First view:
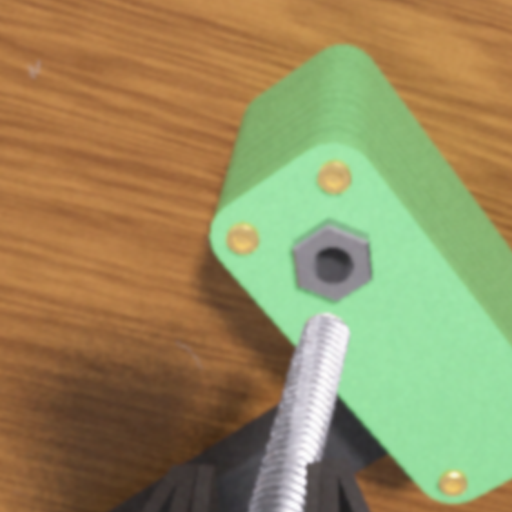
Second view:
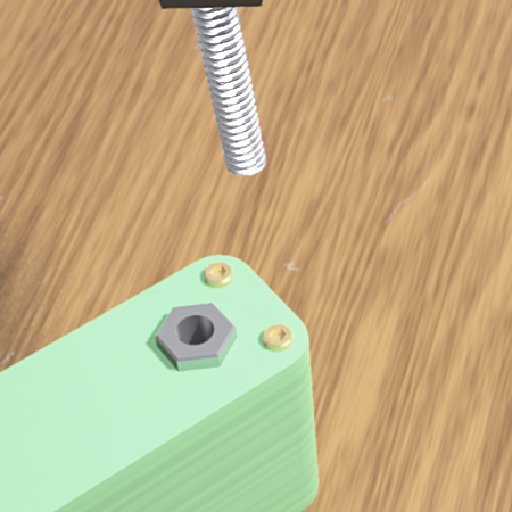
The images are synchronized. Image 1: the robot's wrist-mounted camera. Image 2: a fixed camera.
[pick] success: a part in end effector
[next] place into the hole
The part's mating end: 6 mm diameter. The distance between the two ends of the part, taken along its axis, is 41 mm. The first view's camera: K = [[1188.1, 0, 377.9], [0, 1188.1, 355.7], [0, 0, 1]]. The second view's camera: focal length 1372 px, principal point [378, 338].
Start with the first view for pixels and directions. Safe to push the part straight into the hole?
No. Swing the part's tail end 6.2 degrees right and 5.4 degrees toward the camera, pivoting on its tip. Shift the part 11.7 mm away from the camera. Then push it straight in.
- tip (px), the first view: [326, 332]
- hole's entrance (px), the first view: [332, 265]
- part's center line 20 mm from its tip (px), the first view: [297, 439]
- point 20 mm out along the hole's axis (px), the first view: [327, 332]
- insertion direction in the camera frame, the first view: [0.00, -0.53, 0.85]
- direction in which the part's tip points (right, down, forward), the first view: [0.12, -0.60, 0.79]
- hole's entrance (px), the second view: [195, 330]
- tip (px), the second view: [246, 164]
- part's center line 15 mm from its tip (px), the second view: [228, 79]
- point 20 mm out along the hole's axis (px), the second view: [181, 251]
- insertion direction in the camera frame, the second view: [0.00, 0.61, 0.79]
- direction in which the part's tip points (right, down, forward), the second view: [0.09, 0.69, 0.72]
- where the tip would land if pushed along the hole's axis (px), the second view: [264, 331]
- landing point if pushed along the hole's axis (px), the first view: [337, 196]

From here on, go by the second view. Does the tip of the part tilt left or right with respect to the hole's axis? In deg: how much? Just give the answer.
3.9 degrees right

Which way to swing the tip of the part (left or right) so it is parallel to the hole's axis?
left
